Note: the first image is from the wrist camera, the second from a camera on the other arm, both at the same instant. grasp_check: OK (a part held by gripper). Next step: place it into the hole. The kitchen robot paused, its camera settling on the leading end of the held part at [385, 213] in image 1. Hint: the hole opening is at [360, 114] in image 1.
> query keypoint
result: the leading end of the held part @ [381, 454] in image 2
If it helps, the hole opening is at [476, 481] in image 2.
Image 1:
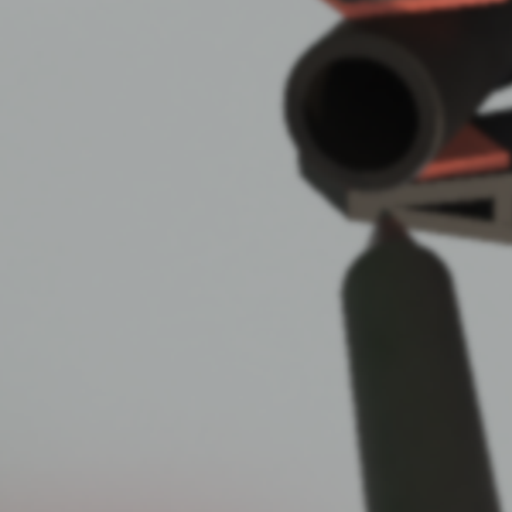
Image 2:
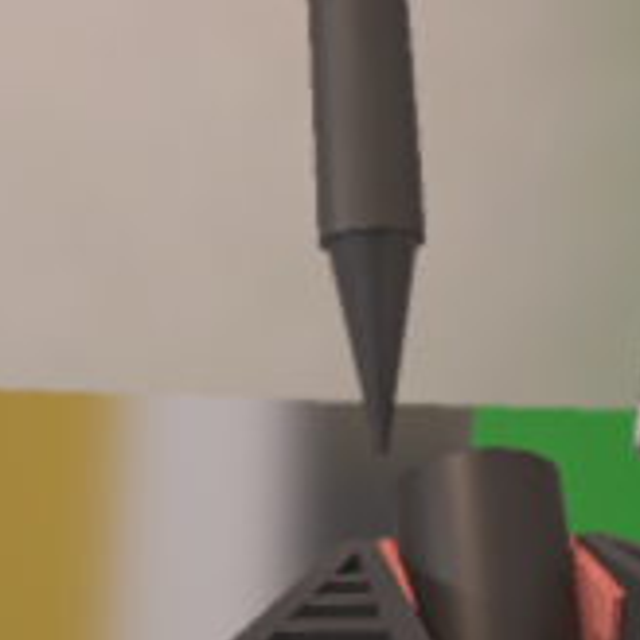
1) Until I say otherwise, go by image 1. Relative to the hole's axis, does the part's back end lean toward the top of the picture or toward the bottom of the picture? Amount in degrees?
down, 1°

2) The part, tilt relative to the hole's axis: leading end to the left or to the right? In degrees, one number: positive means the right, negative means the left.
-21

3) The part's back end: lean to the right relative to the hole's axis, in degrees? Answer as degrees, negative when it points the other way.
21

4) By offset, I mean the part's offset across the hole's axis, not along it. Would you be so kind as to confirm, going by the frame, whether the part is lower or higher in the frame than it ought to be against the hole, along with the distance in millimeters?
Lower, 9 mm
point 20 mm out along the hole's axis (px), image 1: [290, 183]
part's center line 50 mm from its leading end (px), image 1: [421, 438]
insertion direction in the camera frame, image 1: [0.23, -0.36, 0.90]
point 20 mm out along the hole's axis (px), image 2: [456, 303]
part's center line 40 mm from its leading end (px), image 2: [361, 51]
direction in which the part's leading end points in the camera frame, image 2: [0.03, 0.98, -0.18]
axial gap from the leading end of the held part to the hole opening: 2 mm
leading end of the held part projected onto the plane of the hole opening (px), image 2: [382, 471]
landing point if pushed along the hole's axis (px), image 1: [390, 206]
